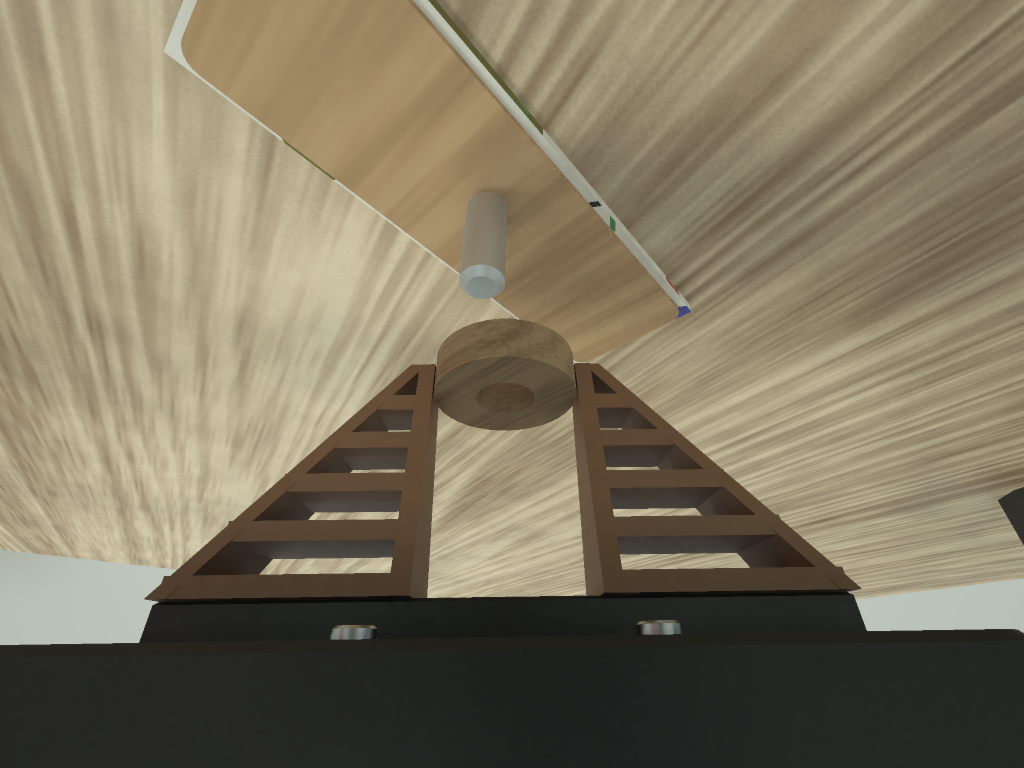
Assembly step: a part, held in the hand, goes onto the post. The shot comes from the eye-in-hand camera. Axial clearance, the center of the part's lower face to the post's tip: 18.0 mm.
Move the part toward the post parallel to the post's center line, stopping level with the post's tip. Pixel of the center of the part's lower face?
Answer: (506,298)

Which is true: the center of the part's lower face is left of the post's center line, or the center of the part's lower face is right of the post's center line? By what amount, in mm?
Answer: 5.7 mm right

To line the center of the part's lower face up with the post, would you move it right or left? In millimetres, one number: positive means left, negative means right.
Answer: 5.7

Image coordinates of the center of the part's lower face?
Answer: (505,362)

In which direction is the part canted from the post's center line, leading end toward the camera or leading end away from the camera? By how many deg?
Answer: 1.4 degrees toward

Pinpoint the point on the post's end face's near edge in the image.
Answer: (481,276)

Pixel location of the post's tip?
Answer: (481,288)

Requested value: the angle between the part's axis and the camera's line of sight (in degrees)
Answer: 54.5

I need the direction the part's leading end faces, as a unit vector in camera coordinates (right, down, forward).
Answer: [-0.02, -0.84, 0.54]

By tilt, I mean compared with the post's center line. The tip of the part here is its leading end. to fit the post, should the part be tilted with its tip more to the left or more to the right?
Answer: right

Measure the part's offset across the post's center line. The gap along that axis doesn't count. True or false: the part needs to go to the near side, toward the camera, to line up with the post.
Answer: True

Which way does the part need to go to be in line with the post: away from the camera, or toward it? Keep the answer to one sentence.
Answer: It needs to go toward the camera.

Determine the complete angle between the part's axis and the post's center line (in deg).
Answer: 2.1
